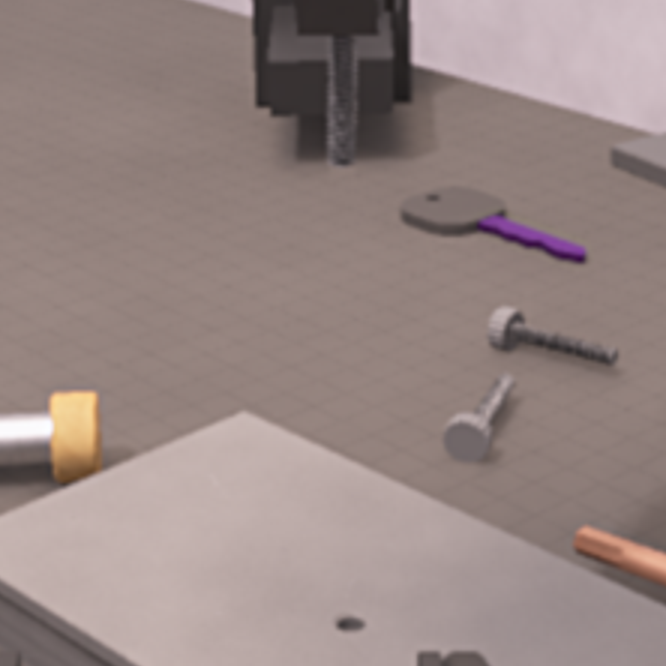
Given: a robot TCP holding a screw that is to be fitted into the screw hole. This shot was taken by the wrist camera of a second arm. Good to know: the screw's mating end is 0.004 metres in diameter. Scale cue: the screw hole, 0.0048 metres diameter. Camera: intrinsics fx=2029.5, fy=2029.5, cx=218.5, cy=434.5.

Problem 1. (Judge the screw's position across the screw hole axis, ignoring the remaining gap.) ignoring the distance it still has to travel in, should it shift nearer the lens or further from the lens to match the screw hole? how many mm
nearer the lens, 3.5 mm
